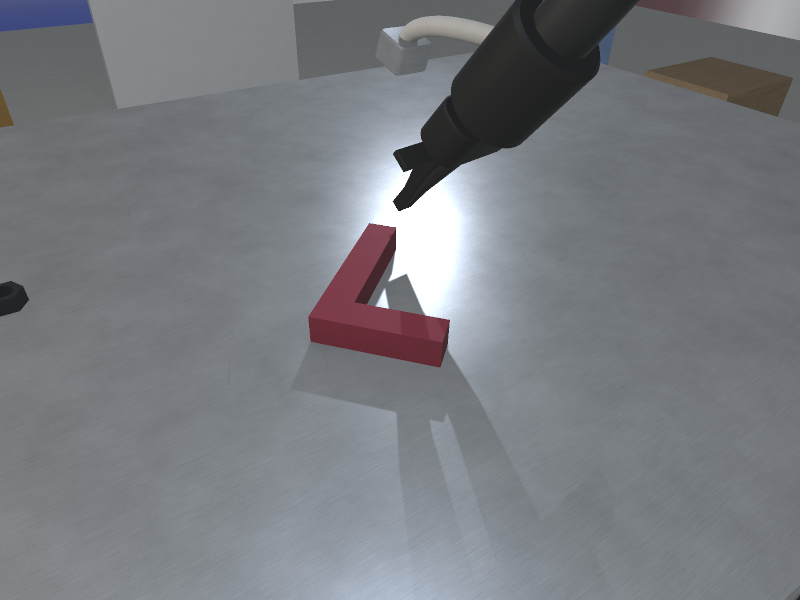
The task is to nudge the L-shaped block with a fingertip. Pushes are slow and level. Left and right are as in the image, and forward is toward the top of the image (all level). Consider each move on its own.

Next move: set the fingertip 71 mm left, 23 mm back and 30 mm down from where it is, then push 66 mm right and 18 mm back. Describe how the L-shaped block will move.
It slides, and turns clockwise by about 25° (seen from above).

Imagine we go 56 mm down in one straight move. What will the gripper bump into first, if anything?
The table

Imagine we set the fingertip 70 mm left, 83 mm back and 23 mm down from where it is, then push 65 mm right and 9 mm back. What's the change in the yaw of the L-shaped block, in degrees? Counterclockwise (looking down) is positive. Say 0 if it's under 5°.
-31

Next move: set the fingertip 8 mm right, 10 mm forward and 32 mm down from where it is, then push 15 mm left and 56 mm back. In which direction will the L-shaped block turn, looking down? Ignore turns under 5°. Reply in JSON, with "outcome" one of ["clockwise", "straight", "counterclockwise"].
{"outcome": "straight"}

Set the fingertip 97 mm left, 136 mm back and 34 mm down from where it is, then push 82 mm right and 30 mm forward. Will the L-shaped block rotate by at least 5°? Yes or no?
Yes

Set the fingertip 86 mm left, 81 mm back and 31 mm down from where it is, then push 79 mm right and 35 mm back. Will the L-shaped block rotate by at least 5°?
No.

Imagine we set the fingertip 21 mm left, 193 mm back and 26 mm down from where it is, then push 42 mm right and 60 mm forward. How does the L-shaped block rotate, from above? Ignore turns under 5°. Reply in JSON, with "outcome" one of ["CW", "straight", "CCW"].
{"outcome": "CCW"}

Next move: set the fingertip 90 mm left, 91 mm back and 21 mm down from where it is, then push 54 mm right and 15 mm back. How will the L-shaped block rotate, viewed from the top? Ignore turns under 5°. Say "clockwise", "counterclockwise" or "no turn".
no turn

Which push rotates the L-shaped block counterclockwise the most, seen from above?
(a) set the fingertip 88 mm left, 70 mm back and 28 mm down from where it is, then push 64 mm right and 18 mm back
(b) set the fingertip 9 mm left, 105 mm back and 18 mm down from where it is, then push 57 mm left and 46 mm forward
(b)

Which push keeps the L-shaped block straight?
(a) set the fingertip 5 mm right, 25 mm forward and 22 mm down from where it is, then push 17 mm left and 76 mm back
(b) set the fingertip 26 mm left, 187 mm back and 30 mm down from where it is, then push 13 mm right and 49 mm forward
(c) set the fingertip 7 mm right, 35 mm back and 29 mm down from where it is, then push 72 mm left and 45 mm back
(a)
